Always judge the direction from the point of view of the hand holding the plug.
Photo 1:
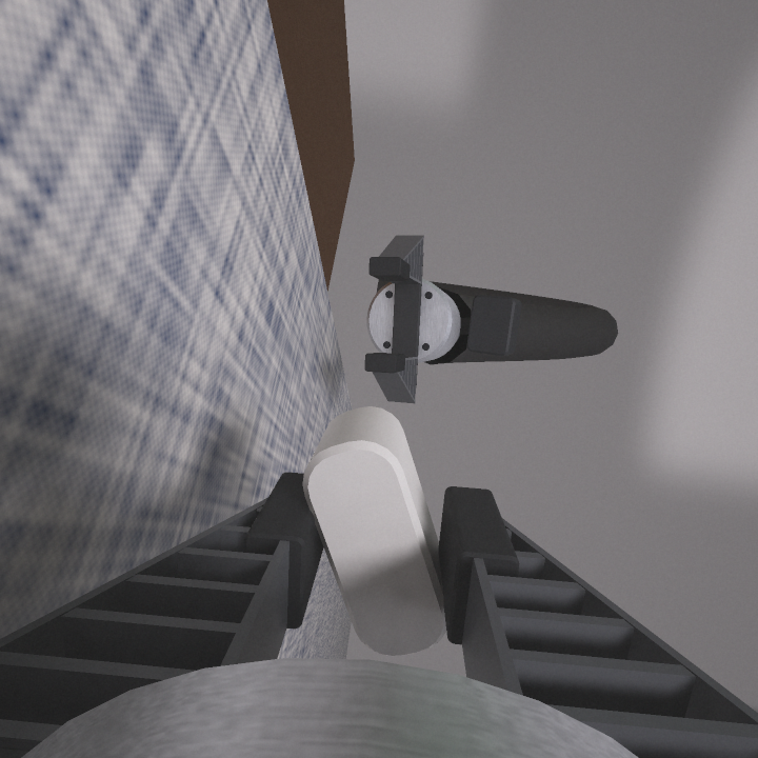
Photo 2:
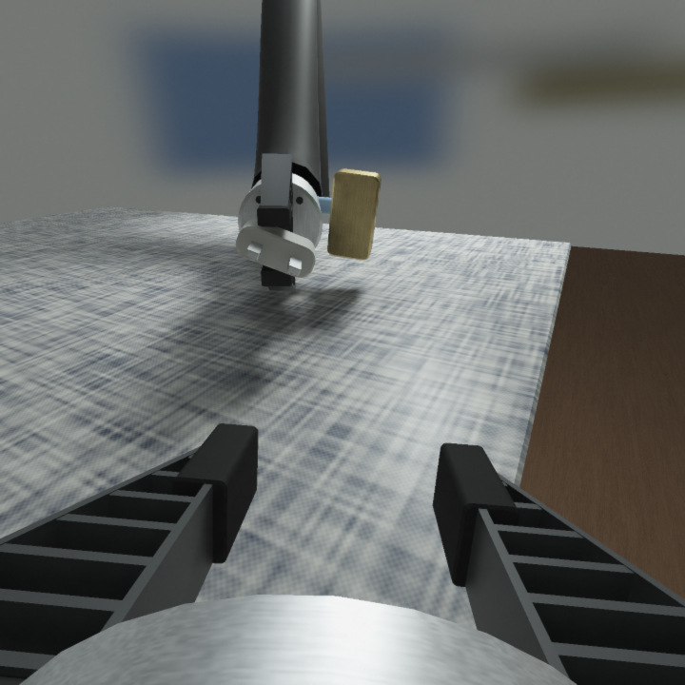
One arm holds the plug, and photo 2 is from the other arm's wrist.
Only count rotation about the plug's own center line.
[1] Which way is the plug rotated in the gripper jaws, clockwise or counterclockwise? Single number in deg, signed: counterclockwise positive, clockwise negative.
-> 21

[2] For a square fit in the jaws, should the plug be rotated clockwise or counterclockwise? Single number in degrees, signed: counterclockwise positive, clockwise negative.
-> -21
